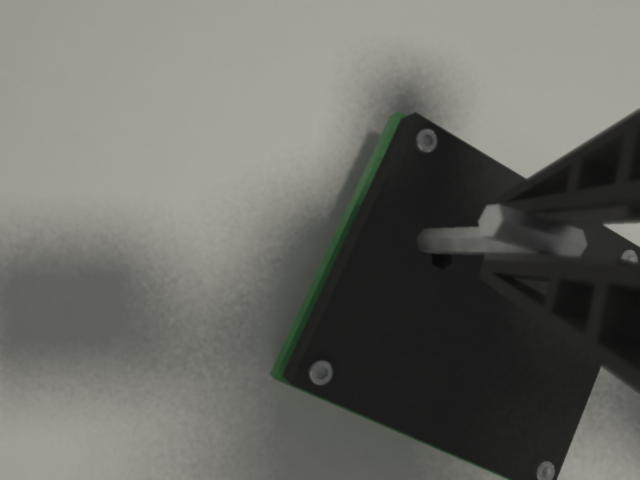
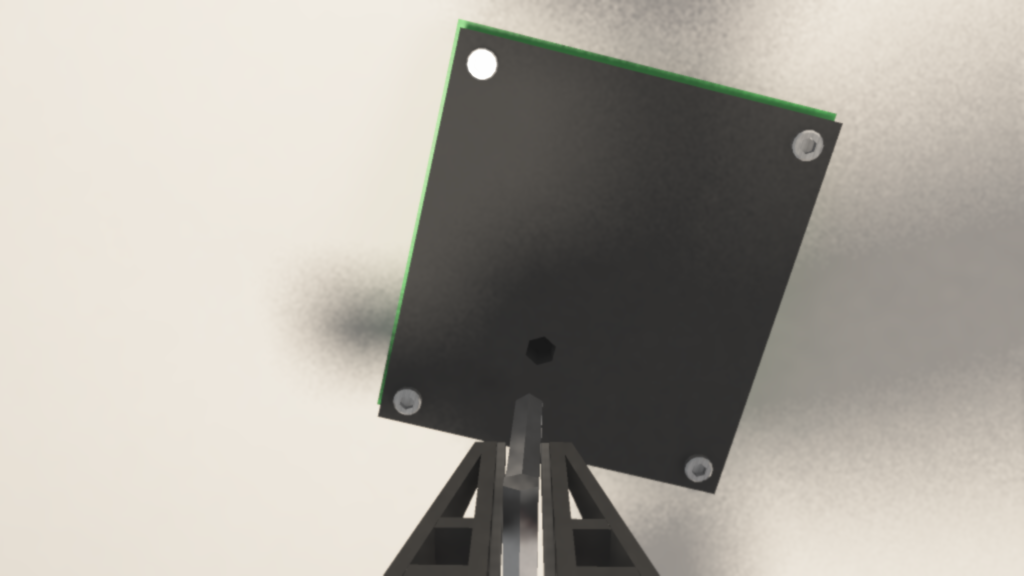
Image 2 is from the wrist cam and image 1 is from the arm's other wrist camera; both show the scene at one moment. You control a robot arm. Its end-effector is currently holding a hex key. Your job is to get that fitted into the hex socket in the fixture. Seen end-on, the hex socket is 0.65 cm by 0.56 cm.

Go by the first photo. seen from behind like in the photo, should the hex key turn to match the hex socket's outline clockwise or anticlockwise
clockwise
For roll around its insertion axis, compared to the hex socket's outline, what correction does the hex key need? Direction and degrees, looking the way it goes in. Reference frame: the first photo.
Clockwise 13°
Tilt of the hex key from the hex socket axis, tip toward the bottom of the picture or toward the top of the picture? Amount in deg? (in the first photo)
0°
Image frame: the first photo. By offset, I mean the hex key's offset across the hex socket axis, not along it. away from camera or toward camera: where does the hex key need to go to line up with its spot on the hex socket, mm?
away from camera, 8.5 mm
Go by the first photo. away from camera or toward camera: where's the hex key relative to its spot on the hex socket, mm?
toward camera, 8.5 mm
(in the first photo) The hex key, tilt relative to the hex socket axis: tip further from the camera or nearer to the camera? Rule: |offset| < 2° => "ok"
nearer
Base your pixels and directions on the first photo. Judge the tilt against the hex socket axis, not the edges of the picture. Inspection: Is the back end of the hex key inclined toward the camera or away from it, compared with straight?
The back end is inclined 5° away from the camera.
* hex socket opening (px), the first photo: (441, 257)
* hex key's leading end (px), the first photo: (426, 241)
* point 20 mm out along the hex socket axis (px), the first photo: (484, 259)
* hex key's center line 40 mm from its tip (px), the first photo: (548, 241)
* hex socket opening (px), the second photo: (540, 350)
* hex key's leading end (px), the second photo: (529, 407)
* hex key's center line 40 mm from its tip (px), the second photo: (521, 493)
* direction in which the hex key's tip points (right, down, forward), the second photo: [0.04, -0.19, 0.98]
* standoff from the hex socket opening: 7.9 mm
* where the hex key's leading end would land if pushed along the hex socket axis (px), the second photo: (529, 391)
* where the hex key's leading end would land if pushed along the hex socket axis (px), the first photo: (411, 240)
